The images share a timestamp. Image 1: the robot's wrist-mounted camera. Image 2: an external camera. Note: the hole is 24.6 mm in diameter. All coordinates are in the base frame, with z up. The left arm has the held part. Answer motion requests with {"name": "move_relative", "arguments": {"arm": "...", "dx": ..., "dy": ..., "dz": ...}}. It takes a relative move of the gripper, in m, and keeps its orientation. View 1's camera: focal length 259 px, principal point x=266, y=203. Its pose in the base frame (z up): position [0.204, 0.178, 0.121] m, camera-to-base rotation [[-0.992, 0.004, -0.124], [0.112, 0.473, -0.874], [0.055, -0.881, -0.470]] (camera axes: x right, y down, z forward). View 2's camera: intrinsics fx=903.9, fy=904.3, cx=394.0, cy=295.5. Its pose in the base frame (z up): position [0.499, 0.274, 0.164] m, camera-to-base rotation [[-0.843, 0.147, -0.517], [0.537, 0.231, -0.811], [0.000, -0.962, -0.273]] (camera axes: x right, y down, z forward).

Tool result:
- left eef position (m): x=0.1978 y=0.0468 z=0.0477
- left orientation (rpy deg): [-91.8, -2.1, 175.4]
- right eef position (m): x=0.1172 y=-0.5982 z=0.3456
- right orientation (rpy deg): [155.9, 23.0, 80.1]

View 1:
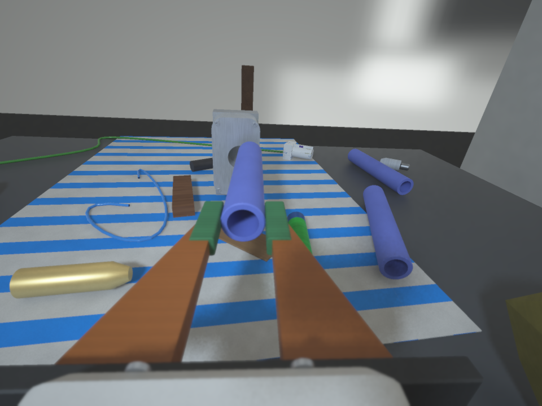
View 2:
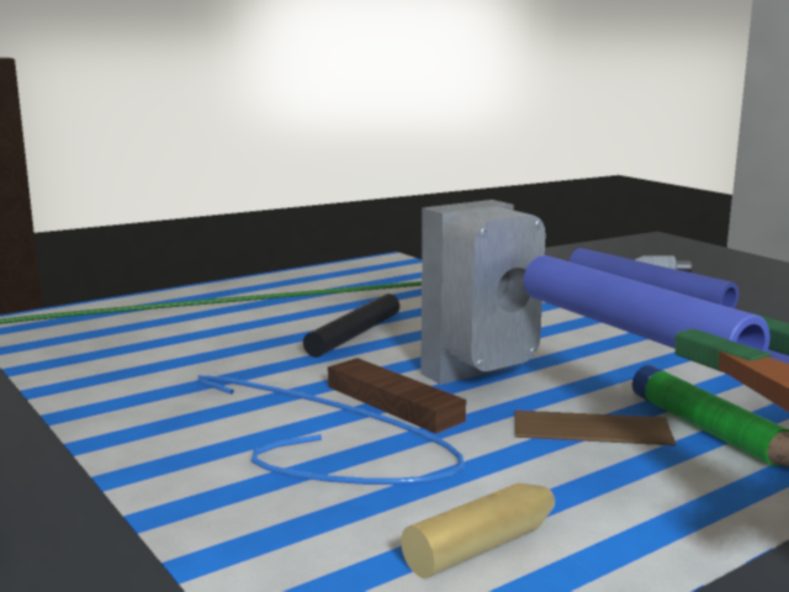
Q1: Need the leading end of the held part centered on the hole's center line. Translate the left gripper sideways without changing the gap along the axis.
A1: {"name": "move_relative", "arguments": {"arm": "left", "dx": 0.0096, "dy": 0.0000, "dz": -0.0078}}

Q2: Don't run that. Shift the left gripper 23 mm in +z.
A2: {"name": "move_relative", "arguments": {"arm": "left", "dx": 0.0000, "dy": 0.0000, "dz": 0.0230}}
